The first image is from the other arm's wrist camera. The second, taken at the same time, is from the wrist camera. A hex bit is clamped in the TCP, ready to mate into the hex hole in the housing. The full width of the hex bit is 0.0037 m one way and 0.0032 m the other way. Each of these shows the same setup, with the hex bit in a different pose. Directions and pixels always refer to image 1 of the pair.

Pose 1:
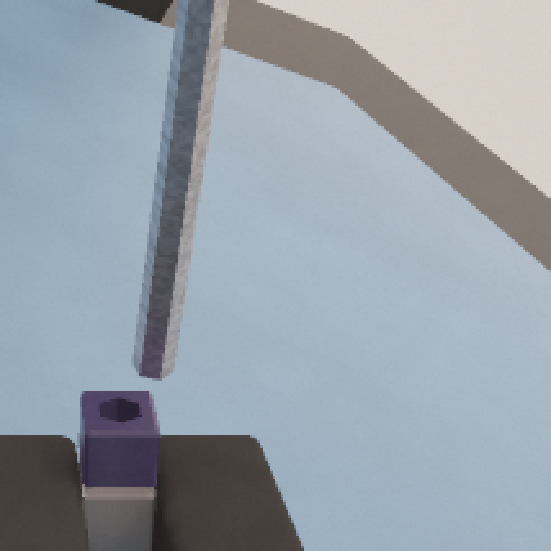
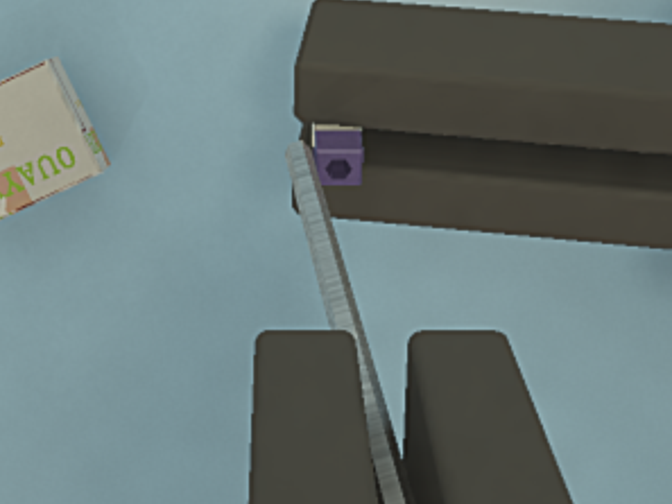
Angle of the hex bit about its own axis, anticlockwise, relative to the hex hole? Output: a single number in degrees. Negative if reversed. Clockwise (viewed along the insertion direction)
15

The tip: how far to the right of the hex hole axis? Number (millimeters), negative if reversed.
3

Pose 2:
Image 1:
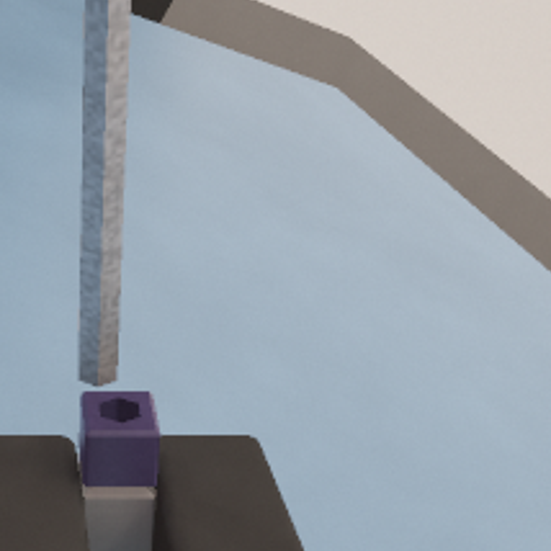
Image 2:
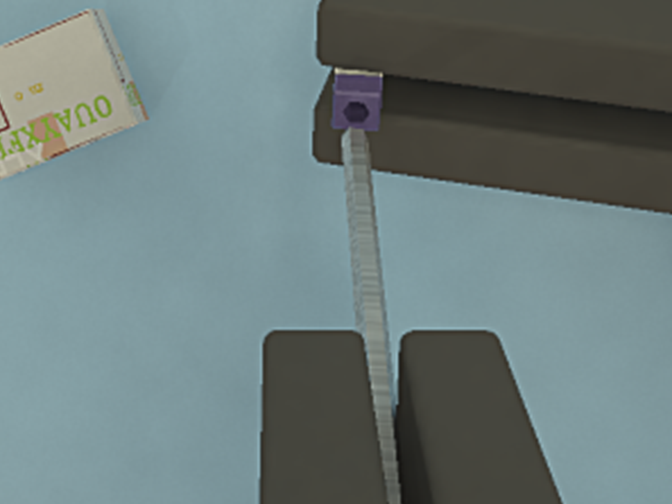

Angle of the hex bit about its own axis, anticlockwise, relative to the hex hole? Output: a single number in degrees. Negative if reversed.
-3

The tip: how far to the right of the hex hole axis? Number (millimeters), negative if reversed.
-2

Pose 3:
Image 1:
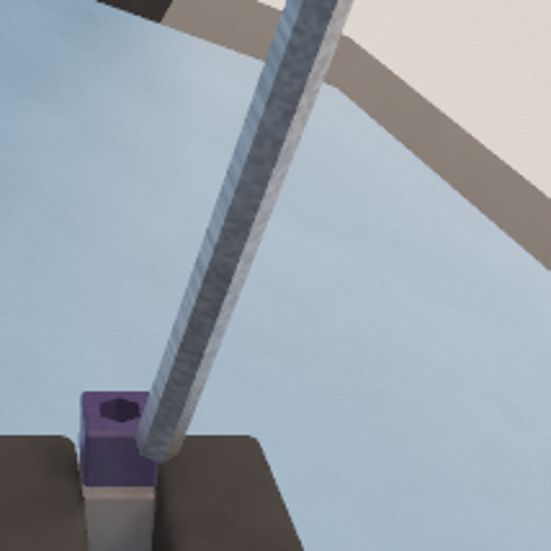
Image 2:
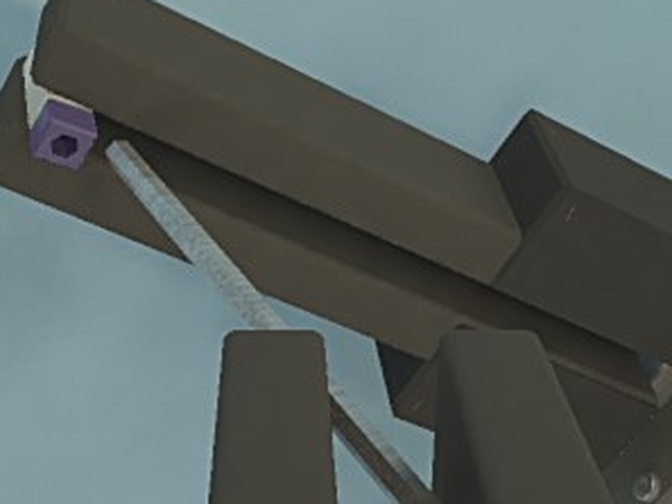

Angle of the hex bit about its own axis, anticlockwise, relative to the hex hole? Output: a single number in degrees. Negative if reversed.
11

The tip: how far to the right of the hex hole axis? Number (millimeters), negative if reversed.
3

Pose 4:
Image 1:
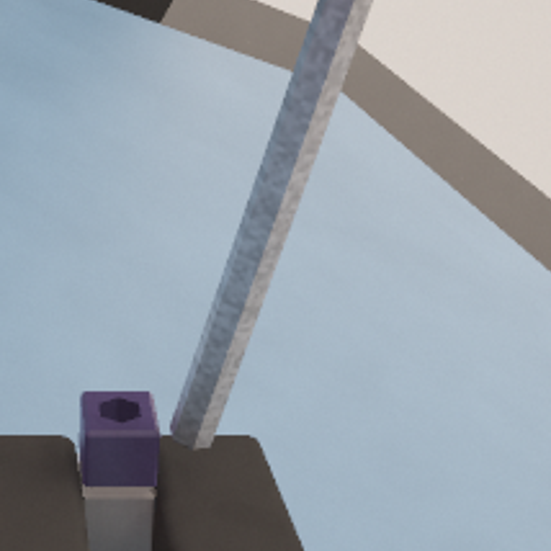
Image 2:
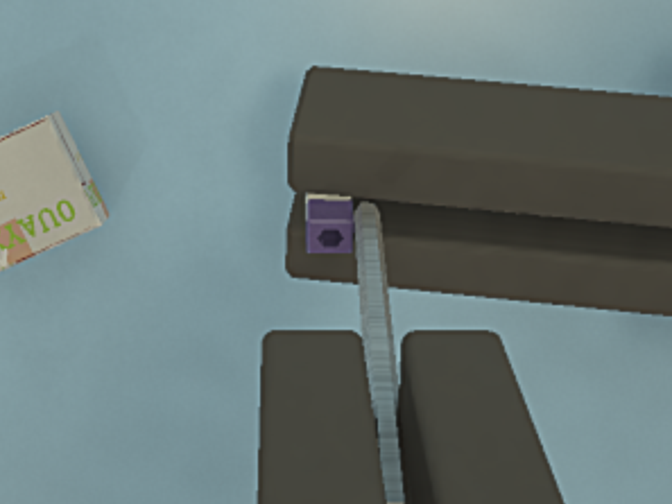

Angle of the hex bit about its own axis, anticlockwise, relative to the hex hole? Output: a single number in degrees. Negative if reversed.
0

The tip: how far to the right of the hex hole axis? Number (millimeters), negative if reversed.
6

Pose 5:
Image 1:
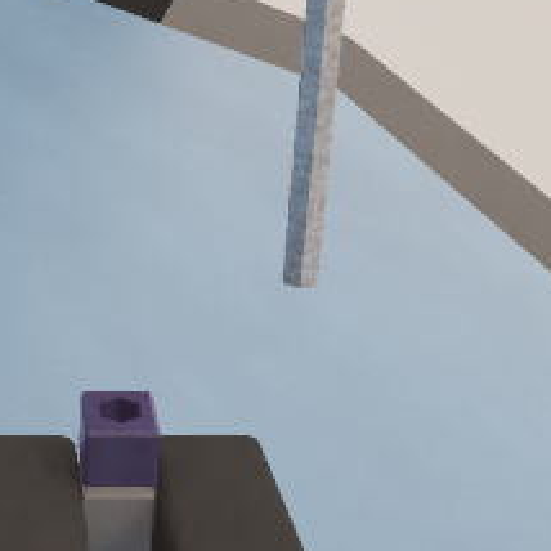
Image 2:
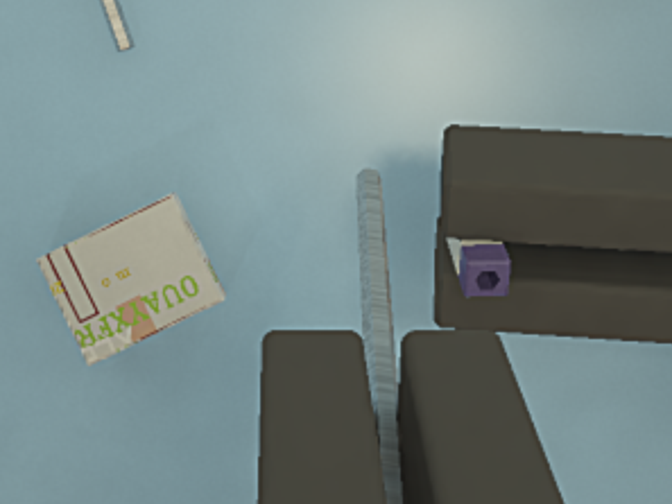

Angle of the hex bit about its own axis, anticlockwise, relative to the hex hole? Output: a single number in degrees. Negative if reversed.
-10

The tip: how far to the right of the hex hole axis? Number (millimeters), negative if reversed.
15
